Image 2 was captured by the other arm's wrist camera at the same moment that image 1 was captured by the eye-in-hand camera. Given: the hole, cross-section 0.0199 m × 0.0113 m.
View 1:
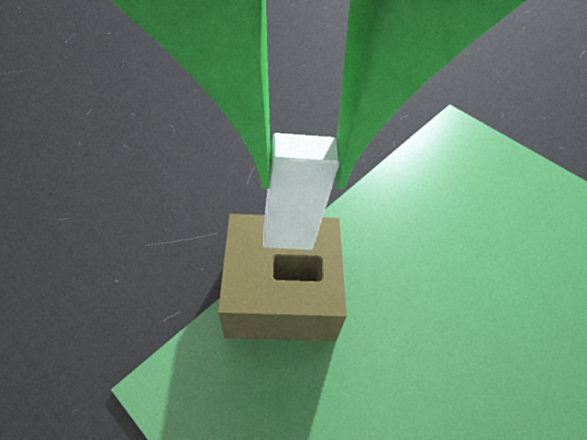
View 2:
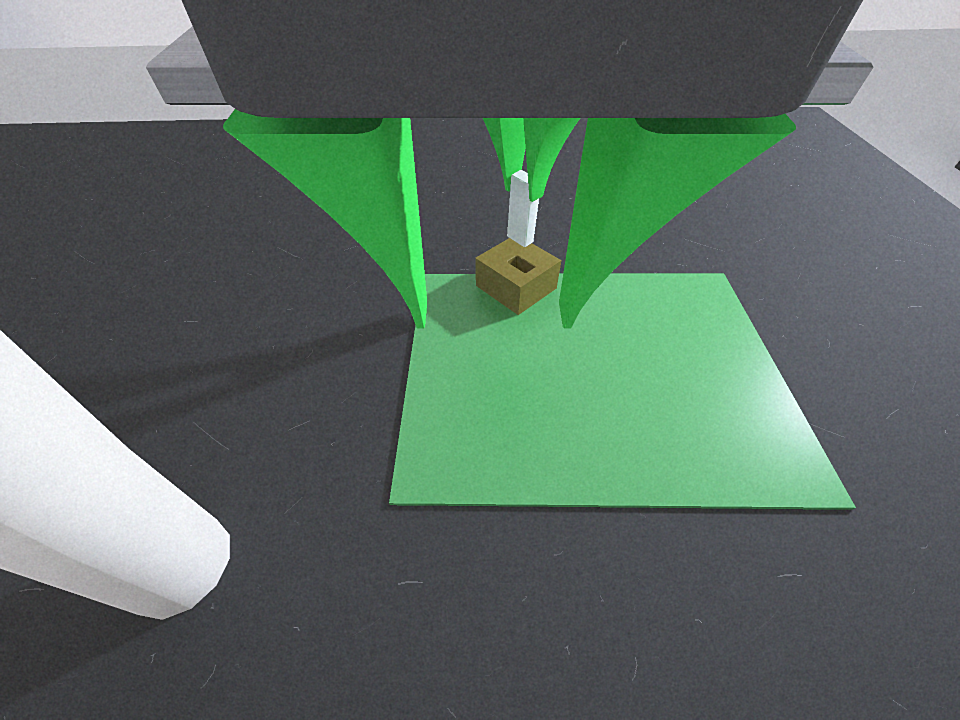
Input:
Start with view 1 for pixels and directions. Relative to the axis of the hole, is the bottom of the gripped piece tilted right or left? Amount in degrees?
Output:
left, 3 degrees

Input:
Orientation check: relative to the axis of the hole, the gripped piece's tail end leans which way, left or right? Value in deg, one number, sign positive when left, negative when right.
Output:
-3

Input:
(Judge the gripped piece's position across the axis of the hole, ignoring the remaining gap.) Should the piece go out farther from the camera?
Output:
No

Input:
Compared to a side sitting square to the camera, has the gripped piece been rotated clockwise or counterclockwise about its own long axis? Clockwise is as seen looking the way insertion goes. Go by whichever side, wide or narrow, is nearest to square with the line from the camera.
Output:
counterclockwise

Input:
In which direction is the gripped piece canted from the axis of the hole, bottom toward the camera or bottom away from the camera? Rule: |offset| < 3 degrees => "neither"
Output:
neither

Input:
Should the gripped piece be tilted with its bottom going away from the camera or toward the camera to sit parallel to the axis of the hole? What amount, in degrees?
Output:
toward, 2 degrees
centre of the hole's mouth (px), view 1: (297, 267)
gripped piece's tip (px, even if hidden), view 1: (287, 237)
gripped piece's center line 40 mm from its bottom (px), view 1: (302, 168)
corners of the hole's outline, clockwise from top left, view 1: (273, 255), (321, 256), (322, 281), (272, 279)
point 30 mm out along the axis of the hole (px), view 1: (303, 226)
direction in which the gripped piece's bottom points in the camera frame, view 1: [-0.10, 0.55, 0.83]
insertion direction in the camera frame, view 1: [-0.04, 0.58, 0.81]
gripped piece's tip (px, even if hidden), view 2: (520, 239)
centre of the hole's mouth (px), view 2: (521, 264)
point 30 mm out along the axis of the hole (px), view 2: (523, 229)
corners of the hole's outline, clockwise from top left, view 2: (506, 261), (516, 255), (535, 266), (525, 273)
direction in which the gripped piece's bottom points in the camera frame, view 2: [0.00, 0.59, 0.81]
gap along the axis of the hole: 19 mm
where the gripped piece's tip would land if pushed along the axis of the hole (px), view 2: (518, 259)
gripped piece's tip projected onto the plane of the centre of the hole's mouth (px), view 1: (285, 262)
